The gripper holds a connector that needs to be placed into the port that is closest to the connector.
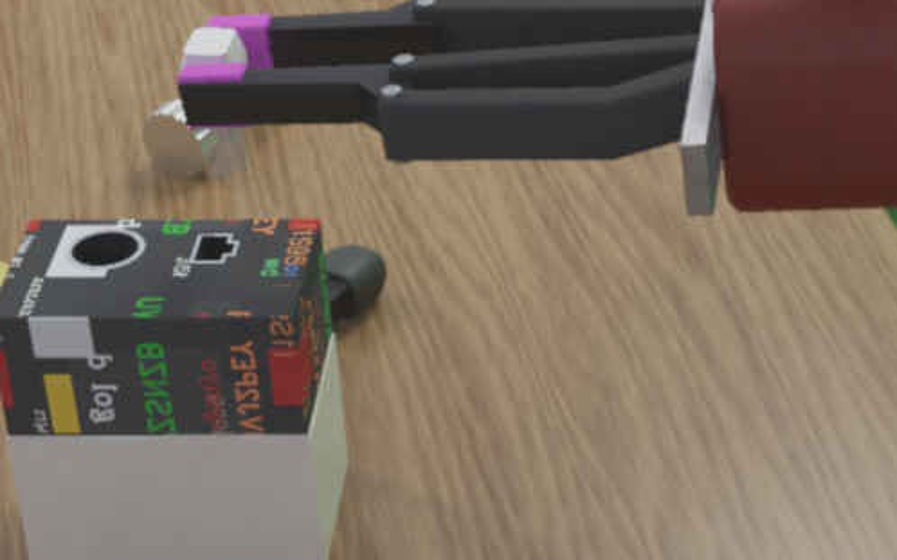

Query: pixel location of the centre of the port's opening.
(211, 248)

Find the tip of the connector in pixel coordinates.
(226, 165)

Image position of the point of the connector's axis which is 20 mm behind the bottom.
(217, 94)

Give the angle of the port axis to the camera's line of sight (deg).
59

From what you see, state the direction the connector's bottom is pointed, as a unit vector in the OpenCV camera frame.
[0.00, 0.83, 0.56]

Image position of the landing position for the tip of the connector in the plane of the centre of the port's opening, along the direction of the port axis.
(235, 238)

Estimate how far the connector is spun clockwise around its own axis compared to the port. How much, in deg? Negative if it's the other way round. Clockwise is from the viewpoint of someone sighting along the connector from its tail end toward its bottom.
4

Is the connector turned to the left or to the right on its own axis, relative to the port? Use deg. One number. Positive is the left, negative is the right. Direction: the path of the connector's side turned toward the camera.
4

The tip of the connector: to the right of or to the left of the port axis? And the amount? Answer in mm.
6.4 mm right

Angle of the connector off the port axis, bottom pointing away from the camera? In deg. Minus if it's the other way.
1

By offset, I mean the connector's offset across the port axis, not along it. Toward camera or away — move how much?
3.6 mm toward the camera.

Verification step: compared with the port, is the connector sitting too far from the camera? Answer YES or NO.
YES
